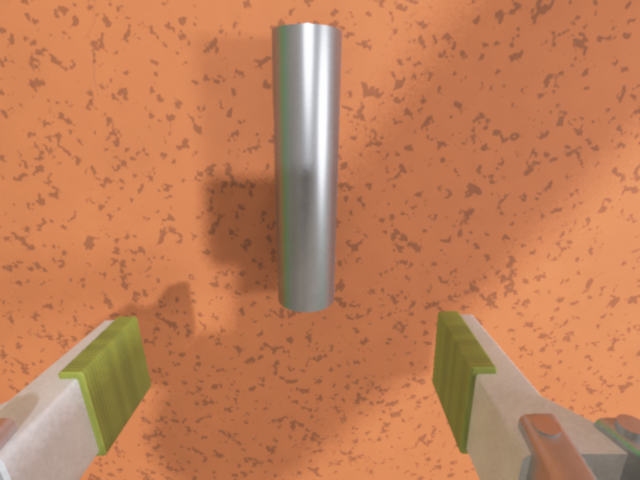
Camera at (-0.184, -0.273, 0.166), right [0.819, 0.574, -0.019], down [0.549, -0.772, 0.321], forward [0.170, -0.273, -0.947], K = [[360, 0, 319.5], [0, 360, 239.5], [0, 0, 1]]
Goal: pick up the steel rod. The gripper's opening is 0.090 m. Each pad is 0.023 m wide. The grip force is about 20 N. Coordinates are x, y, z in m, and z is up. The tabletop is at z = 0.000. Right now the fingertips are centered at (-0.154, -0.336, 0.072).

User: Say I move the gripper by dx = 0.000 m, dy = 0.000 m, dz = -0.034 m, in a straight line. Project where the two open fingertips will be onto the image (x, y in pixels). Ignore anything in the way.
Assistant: (185, 300) and (410, 296)

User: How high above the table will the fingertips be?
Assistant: 0.038 m

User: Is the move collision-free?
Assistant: Yes.

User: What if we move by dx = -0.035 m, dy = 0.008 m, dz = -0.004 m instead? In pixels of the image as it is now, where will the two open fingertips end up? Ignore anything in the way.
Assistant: (59, 268) and (357, 263)

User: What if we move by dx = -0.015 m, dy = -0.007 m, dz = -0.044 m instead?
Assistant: (155, 282) and (366, 278)

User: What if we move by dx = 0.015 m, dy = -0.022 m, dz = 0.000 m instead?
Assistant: (156, 417) and (425, 415)

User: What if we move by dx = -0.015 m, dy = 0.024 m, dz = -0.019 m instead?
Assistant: (164, 246) and (432, 240)

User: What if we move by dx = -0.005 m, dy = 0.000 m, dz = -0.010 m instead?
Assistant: (145, 325) and (413, 321)

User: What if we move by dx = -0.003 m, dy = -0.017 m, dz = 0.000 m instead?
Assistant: (114, 384) and (392, 381)
